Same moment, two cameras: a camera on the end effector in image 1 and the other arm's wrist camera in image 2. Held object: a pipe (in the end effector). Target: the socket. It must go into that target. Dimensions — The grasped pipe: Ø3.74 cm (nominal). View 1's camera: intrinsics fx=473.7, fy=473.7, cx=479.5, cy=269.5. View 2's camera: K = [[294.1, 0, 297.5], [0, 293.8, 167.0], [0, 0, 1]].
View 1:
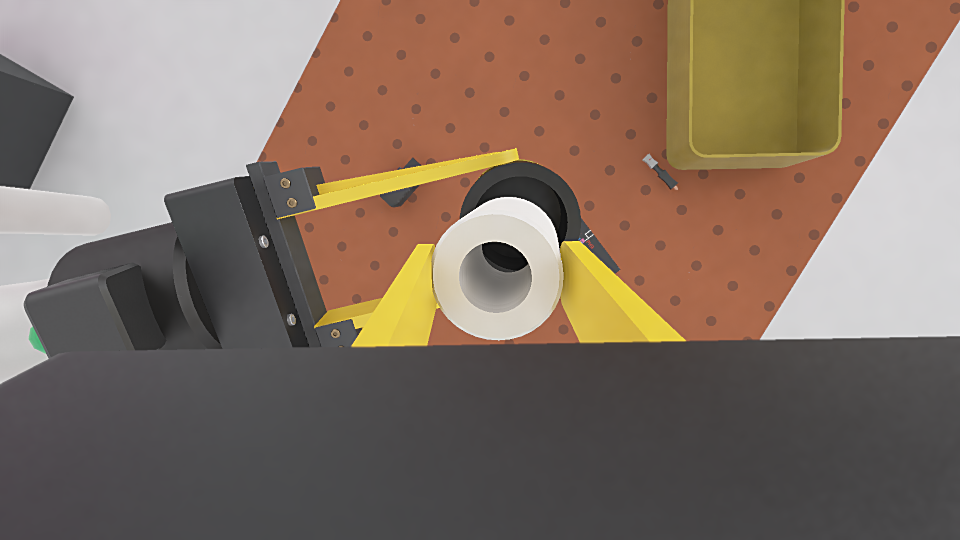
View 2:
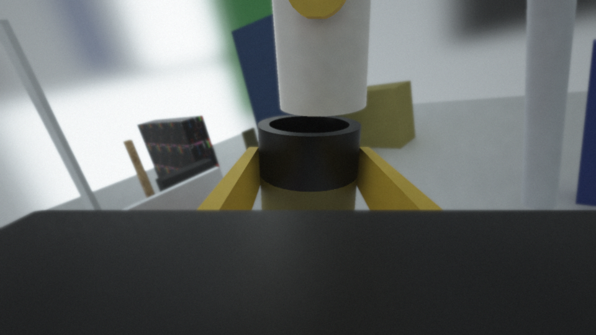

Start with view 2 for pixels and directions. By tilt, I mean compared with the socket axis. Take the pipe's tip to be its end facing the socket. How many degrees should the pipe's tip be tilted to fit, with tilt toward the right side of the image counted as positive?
-2.7°

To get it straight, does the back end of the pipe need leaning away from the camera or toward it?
Away from the camera

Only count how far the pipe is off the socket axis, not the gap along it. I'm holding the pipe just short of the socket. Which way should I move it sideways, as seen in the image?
Left.

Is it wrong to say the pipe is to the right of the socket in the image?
No

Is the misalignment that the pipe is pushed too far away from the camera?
No

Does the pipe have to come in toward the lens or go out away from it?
out

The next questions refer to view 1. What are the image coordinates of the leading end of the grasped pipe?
[508, 246]

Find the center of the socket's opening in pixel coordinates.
[519, 224]

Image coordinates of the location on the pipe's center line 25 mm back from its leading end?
[502, 259]

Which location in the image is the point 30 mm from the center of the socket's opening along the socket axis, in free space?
[522, 238]

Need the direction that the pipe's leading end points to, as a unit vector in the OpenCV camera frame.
[0.13, -0.22, 0.97]

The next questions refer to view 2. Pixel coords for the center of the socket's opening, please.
[309, 123]

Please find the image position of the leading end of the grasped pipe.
[322, 105]

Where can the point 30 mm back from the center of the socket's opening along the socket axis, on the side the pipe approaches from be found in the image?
[310, 55]

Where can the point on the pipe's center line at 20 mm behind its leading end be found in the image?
[321, 56]

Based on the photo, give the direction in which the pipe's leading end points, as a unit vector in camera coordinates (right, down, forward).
[0.05, 0.91, 0.42]

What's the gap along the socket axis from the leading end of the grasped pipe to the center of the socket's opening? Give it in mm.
9.5 mm

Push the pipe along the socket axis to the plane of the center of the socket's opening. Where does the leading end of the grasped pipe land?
[322, 126]

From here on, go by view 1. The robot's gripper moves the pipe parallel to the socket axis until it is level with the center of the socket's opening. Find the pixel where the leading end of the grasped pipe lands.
[507, 241]

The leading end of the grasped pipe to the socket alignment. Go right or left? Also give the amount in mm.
4.6 mm right
